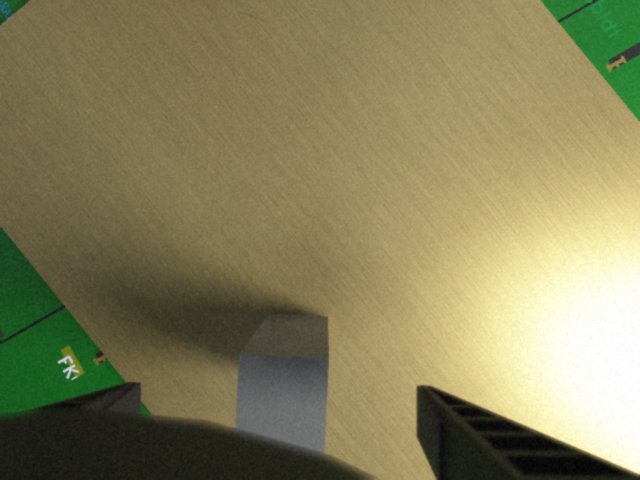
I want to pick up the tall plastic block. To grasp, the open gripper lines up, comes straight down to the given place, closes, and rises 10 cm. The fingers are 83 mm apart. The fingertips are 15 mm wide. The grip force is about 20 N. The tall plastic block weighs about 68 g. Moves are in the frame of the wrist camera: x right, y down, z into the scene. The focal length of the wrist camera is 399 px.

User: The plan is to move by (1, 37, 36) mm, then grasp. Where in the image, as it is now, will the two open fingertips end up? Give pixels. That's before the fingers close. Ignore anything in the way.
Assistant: (186, 461) and (397, 464)

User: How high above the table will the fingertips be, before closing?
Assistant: 55 mm

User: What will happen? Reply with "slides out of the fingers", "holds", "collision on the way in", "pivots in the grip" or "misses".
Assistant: misses

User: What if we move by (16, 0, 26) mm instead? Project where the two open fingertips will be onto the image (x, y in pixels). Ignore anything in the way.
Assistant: (215, 377) and (441, 379)
